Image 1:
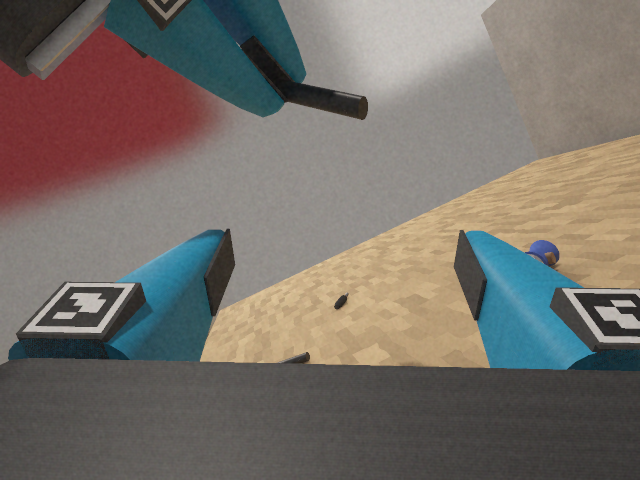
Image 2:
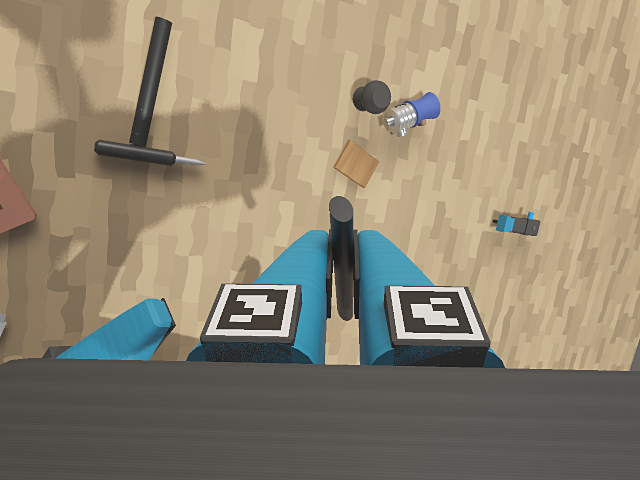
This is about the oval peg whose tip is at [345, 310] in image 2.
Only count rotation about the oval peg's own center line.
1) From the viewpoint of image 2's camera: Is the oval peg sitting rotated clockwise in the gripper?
no
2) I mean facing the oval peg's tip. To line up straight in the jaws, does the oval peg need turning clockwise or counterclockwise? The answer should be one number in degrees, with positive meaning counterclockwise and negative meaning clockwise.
20
